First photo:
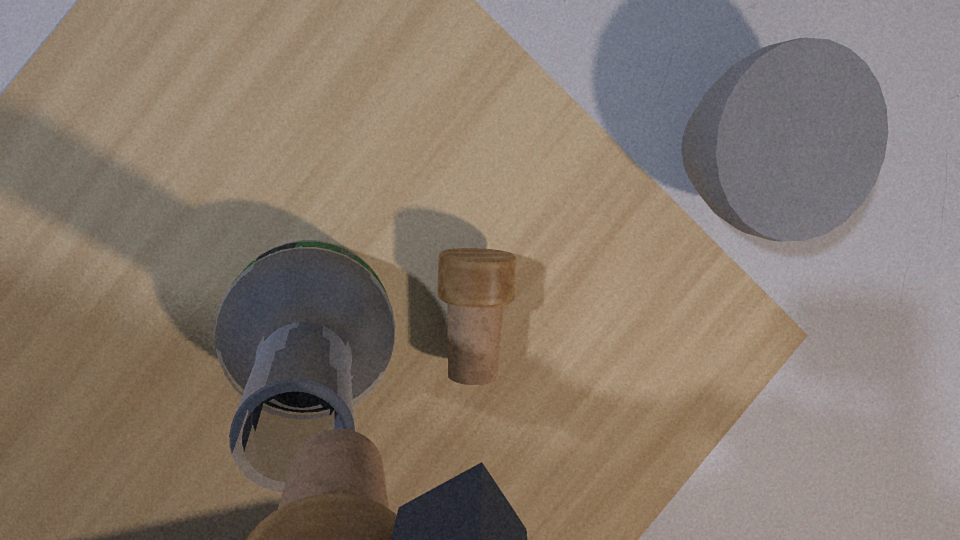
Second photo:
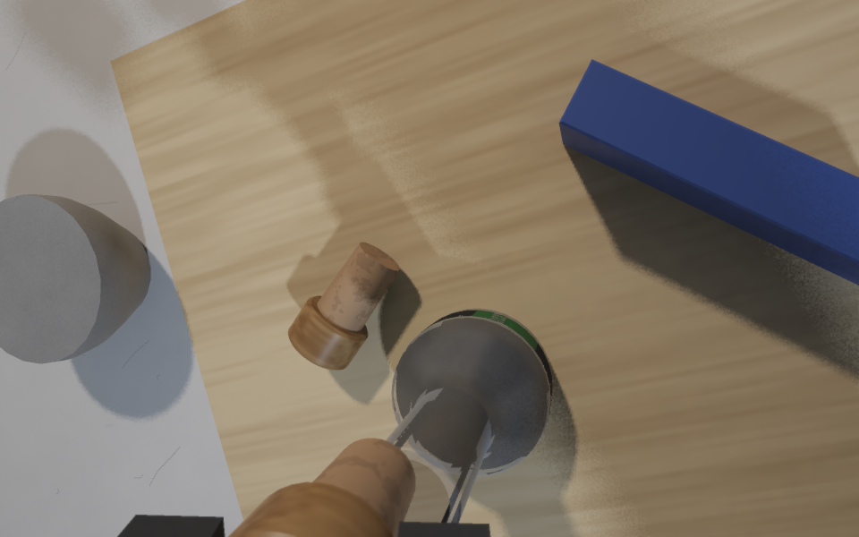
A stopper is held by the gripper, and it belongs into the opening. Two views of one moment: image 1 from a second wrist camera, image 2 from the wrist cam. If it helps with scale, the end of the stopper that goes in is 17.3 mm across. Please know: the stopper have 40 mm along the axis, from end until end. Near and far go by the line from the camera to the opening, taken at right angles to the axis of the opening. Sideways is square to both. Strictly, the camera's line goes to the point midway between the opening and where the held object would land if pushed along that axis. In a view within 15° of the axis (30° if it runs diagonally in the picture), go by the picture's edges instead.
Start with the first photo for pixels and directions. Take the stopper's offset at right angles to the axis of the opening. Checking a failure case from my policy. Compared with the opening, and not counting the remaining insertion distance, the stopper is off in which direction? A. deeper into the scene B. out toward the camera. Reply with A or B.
A
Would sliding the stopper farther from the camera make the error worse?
Yes
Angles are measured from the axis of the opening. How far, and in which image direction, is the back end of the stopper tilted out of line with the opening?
2° to the left
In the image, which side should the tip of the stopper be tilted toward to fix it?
Left
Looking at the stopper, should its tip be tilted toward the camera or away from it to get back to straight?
away
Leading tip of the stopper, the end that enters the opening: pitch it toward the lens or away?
Away
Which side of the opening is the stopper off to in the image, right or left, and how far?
Right, 8 mm
